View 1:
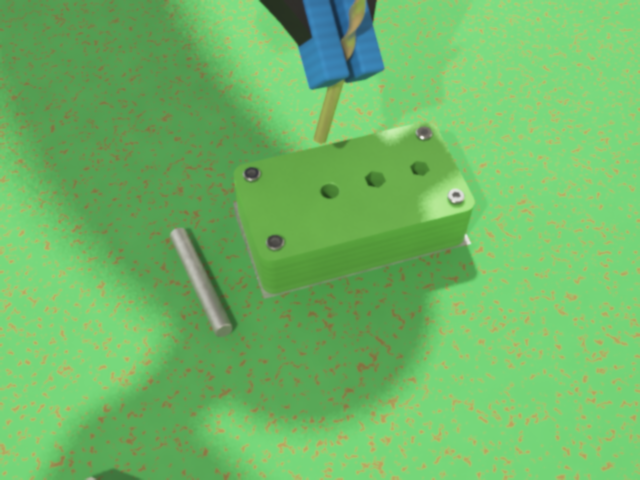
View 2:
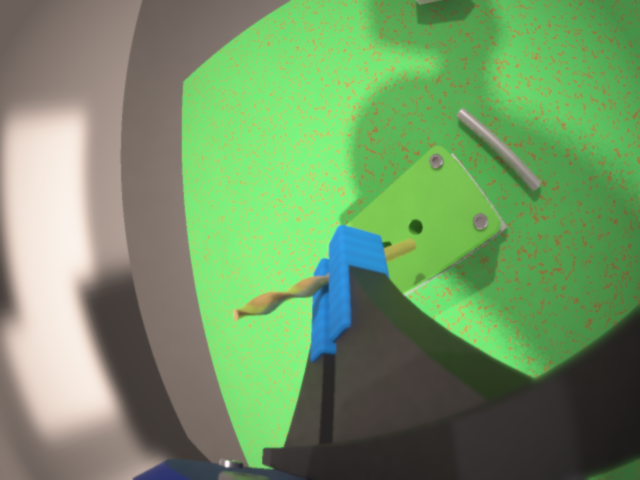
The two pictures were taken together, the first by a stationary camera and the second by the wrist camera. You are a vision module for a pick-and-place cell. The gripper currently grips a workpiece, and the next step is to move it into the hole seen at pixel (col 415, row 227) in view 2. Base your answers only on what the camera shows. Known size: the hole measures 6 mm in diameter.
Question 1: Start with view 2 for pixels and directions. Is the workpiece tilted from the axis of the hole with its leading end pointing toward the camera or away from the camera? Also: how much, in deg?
Toward, 9°

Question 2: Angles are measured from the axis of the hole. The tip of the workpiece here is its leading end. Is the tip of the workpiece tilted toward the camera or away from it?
toward

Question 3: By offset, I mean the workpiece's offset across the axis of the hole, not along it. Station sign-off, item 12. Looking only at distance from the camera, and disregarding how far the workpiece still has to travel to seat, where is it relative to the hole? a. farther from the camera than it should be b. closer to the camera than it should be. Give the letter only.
b

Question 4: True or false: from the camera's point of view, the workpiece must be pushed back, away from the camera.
True

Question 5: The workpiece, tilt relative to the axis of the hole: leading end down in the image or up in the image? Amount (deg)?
Up, 11°

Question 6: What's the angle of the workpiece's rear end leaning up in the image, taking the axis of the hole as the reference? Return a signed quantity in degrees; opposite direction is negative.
-11
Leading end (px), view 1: [319, 140]
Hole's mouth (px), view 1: [329, 190]
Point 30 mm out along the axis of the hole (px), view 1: [332, 127]
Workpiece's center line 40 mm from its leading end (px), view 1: [351, 29]
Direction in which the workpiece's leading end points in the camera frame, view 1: [-0.22, 0.66, 0.72]
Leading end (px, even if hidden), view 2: [411, 244]
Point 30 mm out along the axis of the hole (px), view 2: [375, 225]
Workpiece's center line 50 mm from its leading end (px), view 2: [272, 301]
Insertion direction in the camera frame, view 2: [0.68, -0.02, 0.73]
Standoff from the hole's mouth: 16.0 mm
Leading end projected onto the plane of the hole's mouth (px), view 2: [428, 243]
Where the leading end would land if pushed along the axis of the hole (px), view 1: [319, 172]
